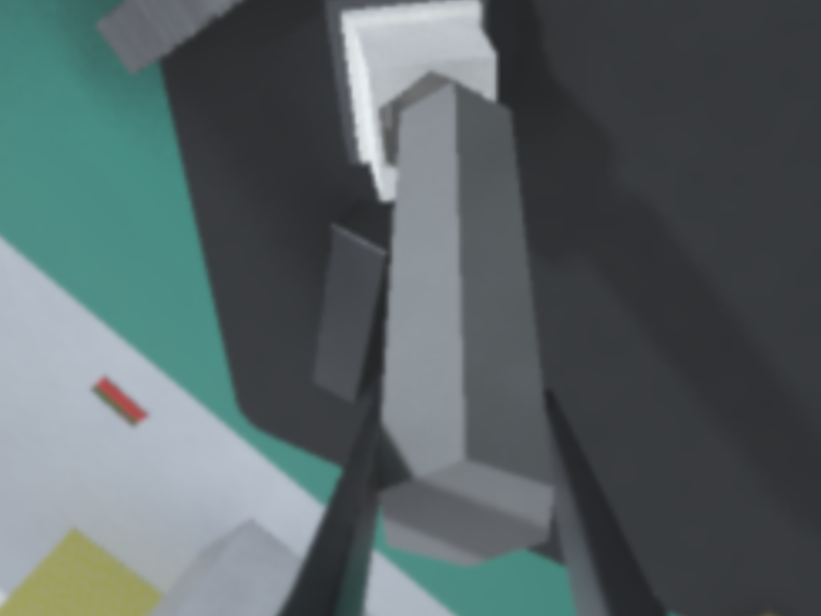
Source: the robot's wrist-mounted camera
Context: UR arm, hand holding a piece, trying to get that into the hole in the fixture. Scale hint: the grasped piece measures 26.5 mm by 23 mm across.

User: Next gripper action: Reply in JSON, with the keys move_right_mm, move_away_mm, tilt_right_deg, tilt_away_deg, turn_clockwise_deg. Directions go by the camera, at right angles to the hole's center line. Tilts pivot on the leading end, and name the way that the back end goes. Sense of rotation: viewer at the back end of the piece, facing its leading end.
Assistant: {"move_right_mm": -3.5, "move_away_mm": 0.6, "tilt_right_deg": 11, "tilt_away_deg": 2, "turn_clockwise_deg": 0}
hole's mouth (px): (435, 132)
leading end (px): (456, 140)
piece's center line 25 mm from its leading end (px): (458, 208)
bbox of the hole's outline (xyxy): [381, 75, 486, 182]
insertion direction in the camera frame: [-0.22, -0.72, 0.66]
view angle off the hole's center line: 30°
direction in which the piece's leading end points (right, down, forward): [-0.03, -0.76, 0.65]
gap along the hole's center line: 7.5 mm
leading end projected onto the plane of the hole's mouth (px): (449, 123)
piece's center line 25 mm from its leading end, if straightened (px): (483, 203)
